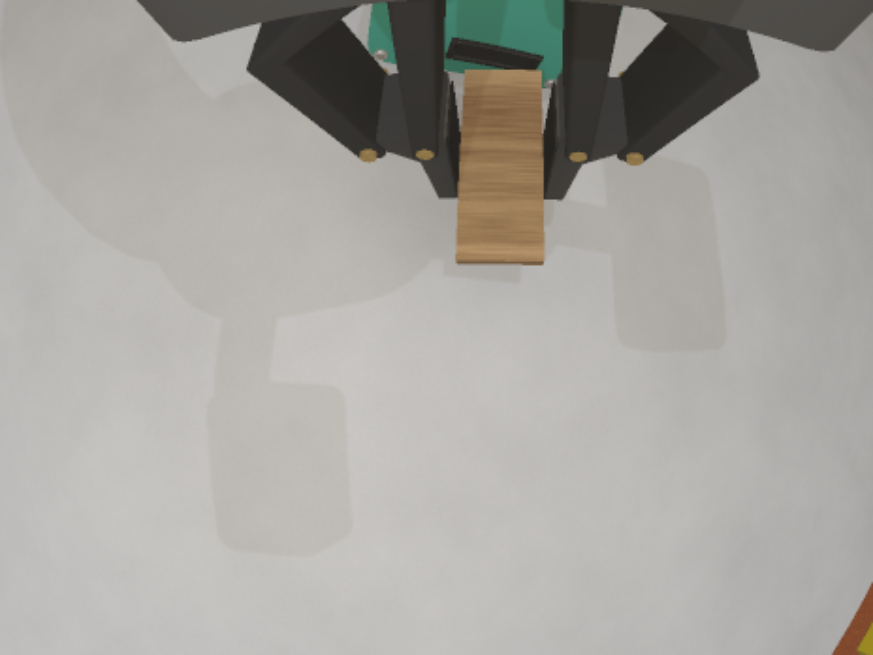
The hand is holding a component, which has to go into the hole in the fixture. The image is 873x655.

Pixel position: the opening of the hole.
(494, 58)
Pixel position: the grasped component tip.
(503, 73)
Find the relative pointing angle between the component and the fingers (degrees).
90.0 degrees
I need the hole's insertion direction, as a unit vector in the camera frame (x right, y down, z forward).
[0.02, -1.00, 0.06]
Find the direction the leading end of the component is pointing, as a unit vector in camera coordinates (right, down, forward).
[0.01, -1.00, 0.05]
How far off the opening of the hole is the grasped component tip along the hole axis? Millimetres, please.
3 mm
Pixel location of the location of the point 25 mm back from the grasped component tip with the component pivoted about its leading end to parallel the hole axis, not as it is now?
(501, 128)
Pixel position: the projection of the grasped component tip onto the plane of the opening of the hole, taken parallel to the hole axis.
(503, 67)
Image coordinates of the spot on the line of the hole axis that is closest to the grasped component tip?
(493, 64)
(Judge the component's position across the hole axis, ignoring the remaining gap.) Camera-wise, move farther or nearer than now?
Nearer
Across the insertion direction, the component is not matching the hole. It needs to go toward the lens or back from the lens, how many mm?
Toward the lens, 5 mm.
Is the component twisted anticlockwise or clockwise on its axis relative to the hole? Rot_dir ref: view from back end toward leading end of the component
Anticlockwise
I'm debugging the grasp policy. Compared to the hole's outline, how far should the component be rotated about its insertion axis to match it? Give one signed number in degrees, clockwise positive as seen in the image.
17.3°
